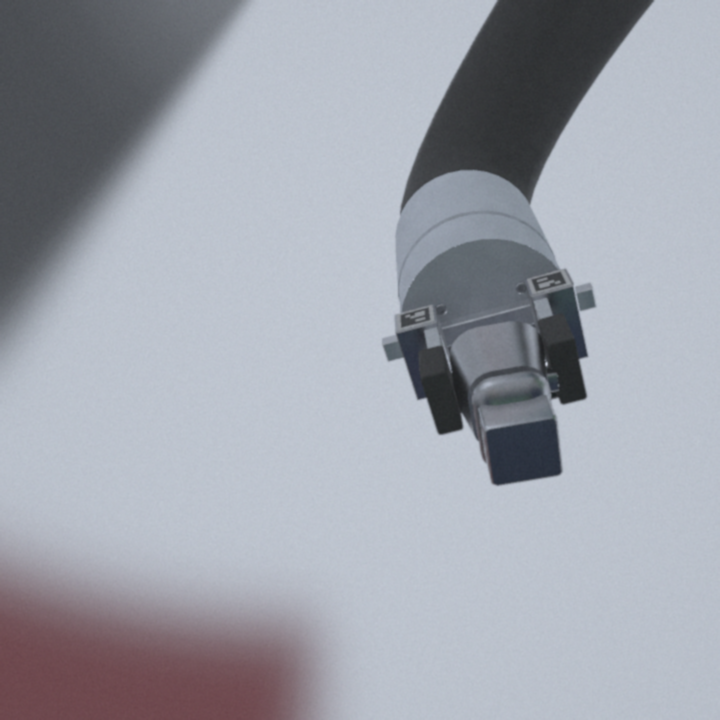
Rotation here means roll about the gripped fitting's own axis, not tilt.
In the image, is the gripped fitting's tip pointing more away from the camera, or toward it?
toward
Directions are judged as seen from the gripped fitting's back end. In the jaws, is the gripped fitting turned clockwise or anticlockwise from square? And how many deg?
anticlockwise, 6°
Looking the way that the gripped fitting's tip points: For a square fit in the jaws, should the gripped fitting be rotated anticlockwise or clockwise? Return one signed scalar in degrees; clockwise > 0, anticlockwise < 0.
6
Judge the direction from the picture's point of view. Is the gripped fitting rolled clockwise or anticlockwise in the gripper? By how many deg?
clockwise, 6°
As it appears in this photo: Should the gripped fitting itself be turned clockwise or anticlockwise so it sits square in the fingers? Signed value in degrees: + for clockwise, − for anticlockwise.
-6
